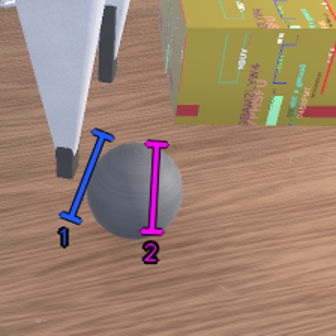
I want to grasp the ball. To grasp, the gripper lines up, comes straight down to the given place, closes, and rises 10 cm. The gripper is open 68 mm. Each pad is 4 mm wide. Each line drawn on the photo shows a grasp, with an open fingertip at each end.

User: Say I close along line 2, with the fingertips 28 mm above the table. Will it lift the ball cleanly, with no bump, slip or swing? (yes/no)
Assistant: yes
